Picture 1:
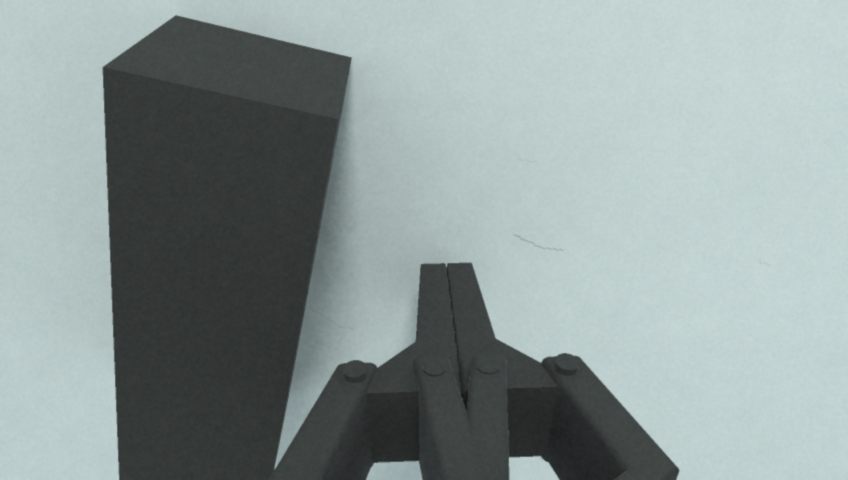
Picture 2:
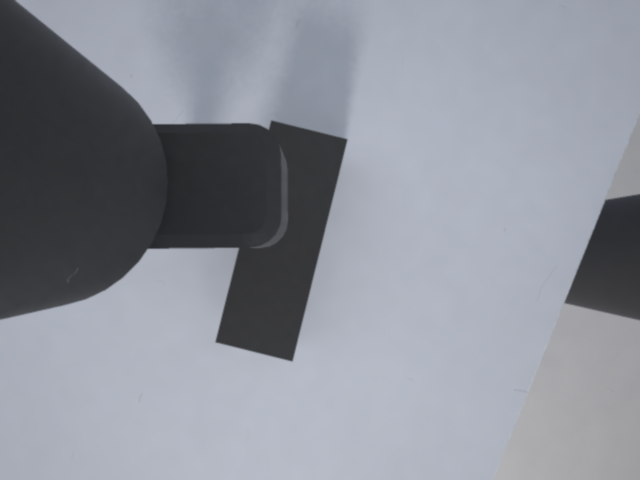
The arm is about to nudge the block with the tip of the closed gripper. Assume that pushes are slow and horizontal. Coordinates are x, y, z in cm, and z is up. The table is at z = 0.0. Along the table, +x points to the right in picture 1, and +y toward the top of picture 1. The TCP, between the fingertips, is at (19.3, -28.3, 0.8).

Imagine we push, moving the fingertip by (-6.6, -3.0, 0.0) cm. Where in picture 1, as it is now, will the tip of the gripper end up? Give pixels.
(208, 387)

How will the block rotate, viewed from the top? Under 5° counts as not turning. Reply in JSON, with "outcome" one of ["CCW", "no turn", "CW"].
{"outcome": "CW"}
